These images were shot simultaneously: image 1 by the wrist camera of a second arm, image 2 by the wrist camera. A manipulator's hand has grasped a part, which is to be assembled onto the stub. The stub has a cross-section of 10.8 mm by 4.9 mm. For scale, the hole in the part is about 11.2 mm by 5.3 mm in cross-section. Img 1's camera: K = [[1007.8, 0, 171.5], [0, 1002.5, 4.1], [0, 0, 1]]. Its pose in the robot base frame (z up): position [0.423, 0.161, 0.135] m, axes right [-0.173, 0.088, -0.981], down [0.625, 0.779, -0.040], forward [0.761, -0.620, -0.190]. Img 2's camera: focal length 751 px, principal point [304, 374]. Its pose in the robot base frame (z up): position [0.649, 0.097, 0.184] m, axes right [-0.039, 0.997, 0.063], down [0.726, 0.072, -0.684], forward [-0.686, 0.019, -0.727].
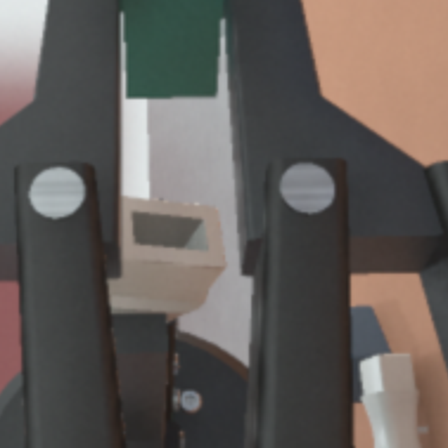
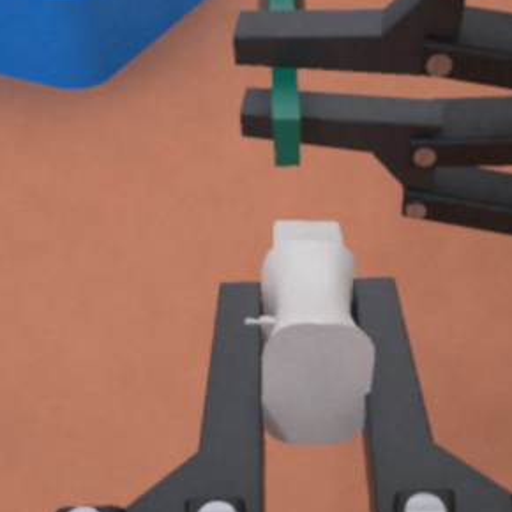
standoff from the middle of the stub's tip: 31 mm
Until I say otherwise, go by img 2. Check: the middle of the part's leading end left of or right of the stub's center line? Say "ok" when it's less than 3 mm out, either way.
ok
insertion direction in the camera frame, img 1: [0.01, -0.69, -0.72]
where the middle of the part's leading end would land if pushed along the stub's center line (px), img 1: [171, 95]
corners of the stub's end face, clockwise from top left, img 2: [272, 119], [299, 118], [300, 166], [274, 166]
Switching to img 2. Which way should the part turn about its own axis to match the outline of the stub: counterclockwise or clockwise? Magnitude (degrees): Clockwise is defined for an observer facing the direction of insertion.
4.1° counterclockwise
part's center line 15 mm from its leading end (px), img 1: [135, 281]
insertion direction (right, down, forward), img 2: [-0.04, -0.83, 0.56]
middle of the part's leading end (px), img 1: [170, 231]
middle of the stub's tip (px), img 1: [171, 82]
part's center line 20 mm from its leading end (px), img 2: [311, 332]
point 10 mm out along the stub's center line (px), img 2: [288, 180]
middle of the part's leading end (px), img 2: [304, 266]
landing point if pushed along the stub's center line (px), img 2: [298, 143]
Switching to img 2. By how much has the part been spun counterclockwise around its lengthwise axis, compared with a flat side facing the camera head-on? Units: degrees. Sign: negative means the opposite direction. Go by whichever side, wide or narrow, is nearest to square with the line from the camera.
-7.9
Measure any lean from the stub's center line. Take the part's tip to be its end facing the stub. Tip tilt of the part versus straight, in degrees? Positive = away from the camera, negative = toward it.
+19.9°
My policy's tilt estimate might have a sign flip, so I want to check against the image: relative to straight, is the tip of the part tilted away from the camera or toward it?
The tip is tilted away from the camera.
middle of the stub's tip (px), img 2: [286, 143]
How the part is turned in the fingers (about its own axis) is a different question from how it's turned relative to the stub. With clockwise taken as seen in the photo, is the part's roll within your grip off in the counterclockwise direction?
No
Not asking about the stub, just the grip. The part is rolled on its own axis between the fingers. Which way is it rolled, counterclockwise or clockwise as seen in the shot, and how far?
Clockwise, 4.0°
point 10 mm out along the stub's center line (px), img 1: [170, 131]
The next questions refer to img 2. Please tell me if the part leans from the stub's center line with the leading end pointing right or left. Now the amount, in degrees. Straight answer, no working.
1.0° left
